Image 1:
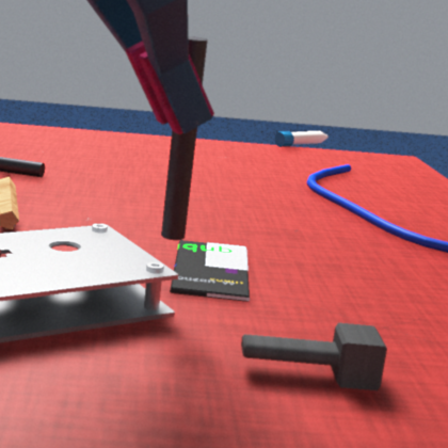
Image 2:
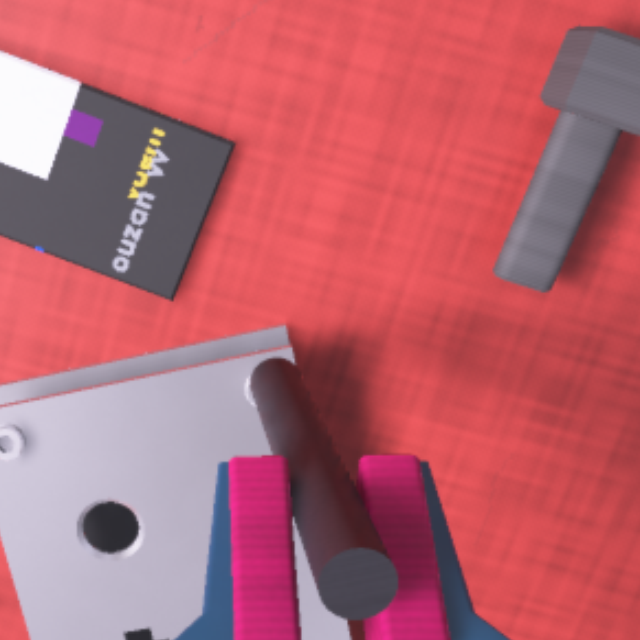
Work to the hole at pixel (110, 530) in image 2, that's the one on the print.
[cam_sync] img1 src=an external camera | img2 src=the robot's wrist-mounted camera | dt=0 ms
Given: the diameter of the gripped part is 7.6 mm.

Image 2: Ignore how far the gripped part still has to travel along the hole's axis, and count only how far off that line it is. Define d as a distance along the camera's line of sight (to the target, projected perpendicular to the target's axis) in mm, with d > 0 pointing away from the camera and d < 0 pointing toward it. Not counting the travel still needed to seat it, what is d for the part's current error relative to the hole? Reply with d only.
-29.4

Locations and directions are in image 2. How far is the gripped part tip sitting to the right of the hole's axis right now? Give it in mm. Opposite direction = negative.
24.8

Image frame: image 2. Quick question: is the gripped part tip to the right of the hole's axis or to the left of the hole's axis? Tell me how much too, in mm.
Right, 24.8 mm
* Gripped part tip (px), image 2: [275, 382]
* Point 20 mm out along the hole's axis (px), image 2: [100, 588]
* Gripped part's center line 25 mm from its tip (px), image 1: [181, 159]
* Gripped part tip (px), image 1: [172, 235]
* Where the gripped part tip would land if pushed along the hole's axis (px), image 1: [169, 271]
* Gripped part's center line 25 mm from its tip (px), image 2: [301, 444]

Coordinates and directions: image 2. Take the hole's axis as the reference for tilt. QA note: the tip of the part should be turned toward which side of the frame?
Right
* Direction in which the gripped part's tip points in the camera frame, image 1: [-0.10, 0.94, 0.32]
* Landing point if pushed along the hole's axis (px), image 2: [270, 359]
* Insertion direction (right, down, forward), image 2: [0.06, -0.31, 0.95]
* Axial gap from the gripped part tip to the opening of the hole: 11.8 mm
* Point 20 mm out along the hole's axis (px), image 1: [68, 188]
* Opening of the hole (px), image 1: [64, 246]

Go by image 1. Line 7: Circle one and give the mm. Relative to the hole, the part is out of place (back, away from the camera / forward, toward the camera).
Forward, toward the camera, 16.8 mm

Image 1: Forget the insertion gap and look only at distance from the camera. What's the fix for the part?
Move it away from the camera.
